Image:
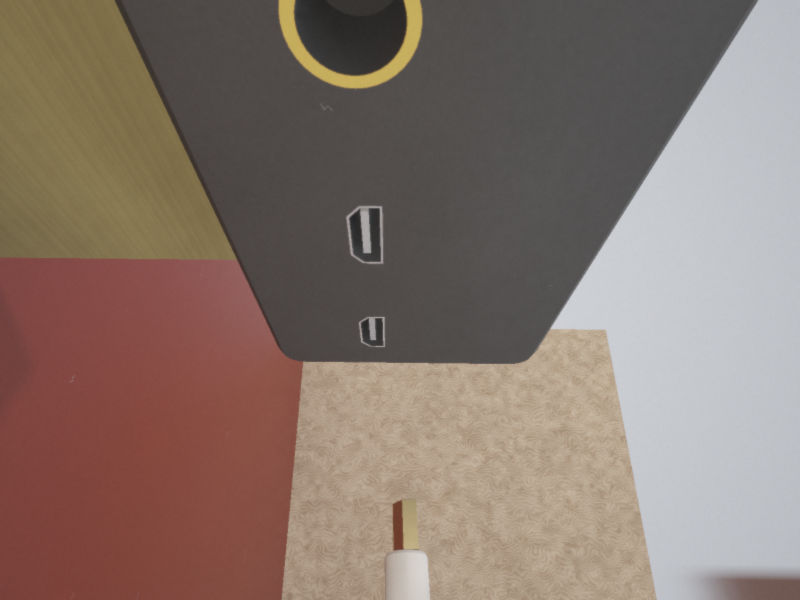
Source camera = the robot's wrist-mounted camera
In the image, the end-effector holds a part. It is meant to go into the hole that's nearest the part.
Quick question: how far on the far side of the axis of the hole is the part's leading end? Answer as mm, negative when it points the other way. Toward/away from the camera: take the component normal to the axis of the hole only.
4.0
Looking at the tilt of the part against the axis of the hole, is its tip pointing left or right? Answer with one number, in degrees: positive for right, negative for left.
-1
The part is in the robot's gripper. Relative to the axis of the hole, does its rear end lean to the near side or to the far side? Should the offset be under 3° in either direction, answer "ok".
near side
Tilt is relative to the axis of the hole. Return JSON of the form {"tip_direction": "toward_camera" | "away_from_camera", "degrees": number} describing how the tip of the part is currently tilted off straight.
{"tip_direction": "away_from_camera", "degrees": 11}
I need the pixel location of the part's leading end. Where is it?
(403, 510)
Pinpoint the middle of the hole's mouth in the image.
(372, 332)
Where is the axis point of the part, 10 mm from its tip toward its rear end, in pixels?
(405, 566)
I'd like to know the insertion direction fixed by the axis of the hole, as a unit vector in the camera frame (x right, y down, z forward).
[0.01, -0.84, 0.54]
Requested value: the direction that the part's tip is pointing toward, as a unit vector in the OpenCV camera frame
[-0.01, -0.73, 0.69]
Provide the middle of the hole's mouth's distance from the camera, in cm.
11.1 cm
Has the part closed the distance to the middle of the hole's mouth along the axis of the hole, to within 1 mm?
no
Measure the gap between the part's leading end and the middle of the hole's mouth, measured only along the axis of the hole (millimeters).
38.7 mm
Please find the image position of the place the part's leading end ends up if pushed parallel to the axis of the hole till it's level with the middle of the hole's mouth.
(402, 340)
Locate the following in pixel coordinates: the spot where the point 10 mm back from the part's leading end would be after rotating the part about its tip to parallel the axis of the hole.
(403, 568)
